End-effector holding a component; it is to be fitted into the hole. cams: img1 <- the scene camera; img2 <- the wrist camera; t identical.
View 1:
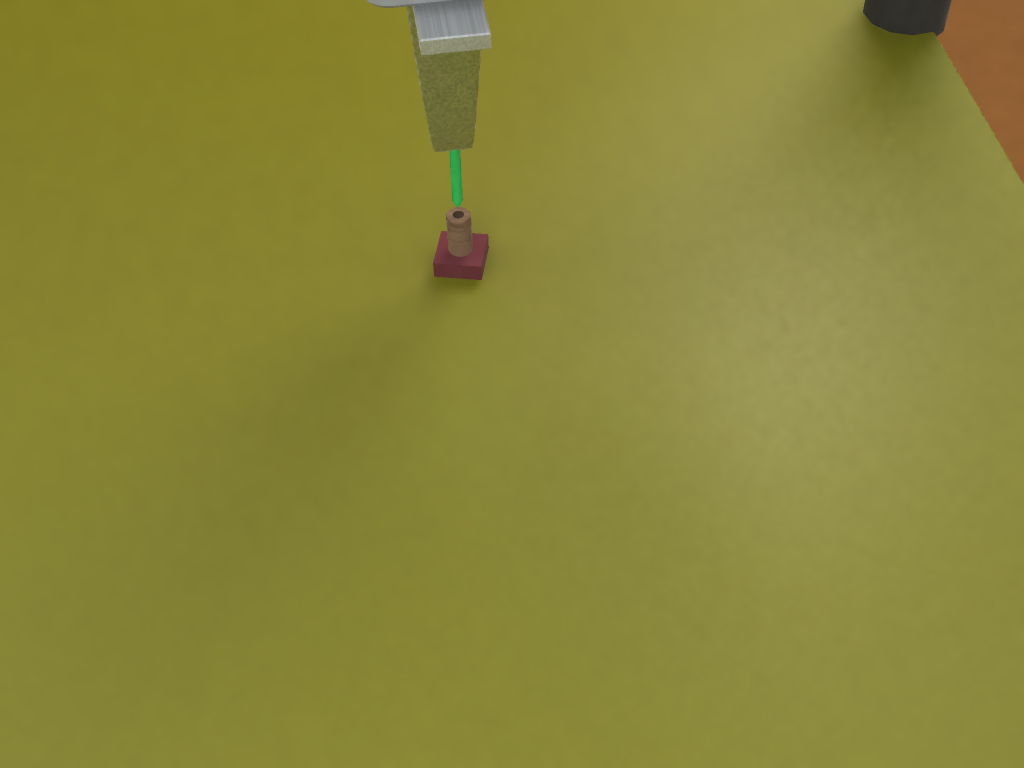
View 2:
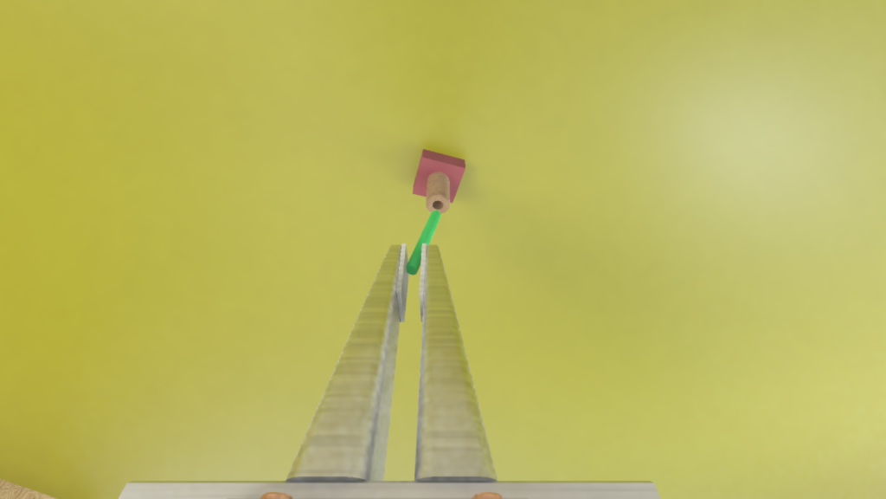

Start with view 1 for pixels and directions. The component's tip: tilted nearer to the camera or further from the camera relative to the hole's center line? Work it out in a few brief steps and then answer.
If it were straight, the component would be seen about 50° from end-on
It's seen about 64° from end-on
Its tail end leans 64 - 50 = 14° further from the camera, so its tip points nearer to the camera
Final answer: nearer
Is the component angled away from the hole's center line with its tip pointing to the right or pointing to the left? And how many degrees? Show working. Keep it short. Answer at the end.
Tip at (457, 206)
20 mm back along its center line: (455, 160)
If it were straight, that would be at (454, 166)
The difference has a component of 1.0 px to the right
At about 2.57 px/mm, that's 1.0 / 2.57 = 0.4 mm
Its tail end leans asin(0.4 / 20) = 1° that way, so its tip points to the left
Final answer: left, 1°
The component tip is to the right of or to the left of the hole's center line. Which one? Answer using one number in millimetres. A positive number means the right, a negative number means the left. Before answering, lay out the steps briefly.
Tip at (457, 206), hole at (458, 214)
Gap along the axis ≈ 4.2 mm
Pushed straight in, it lands at (458, 214)
Its miss has a component of 0.1 px to the left
Scale that way ≈ 2.49 px/mm
Offset = 0.1 / 2.49 = 0.0 mm
Final answer: 0.0
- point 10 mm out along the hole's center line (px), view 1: (456, 195)
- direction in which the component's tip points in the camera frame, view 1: [0.02, 0.83, 0.56]
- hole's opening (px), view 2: (437, 205)
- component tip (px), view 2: (437, 211)
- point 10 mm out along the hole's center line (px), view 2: (437, 220)
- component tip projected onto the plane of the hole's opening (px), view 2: (437, 205)
